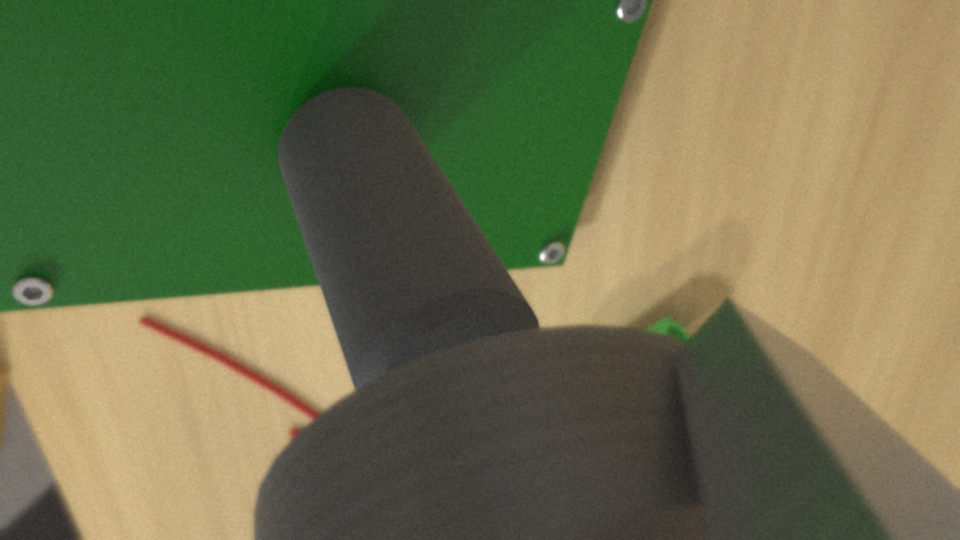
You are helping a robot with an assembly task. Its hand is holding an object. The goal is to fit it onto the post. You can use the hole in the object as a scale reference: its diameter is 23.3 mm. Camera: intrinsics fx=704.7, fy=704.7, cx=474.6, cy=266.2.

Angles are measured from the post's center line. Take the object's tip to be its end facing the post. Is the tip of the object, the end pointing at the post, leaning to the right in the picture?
Yes

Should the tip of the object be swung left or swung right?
It should be swung left.

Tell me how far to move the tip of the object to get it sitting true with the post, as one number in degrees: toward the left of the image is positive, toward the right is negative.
9°

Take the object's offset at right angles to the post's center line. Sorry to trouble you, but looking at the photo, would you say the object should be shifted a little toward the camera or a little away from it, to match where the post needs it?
away
